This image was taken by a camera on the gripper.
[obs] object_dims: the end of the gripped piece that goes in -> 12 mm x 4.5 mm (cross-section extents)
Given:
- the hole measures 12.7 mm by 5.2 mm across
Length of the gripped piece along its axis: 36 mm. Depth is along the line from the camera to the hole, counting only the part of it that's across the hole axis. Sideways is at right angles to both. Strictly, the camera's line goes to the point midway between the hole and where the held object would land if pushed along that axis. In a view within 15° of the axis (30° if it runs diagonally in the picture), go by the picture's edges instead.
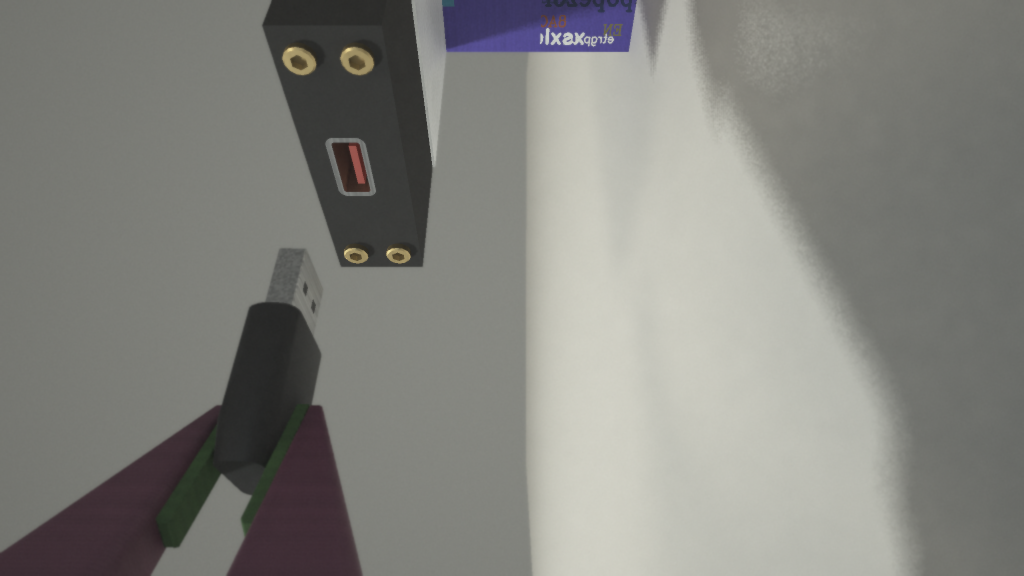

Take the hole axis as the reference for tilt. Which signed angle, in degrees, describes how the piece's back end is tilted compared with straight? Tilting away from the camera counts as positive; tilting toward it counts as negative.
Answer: +2.9°
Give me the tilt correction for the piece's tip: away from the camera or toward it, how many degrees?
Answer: Away from the camera, 2.9°
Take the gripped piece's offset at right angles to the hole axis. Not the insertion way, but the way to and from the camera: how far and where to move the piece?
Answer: 2 mm closer to the camera
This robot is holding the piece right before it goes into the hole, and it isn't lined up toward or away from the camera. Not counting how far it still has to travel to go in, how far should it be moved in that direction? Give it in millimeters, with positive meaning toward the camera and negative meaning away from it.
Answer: +2 mm
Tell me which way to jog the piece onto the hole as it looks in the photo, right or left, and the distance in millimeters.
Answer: Right, 5 millimeters
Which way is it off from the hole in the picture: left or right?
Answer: Left
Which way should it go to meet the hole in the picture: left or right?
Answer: Right
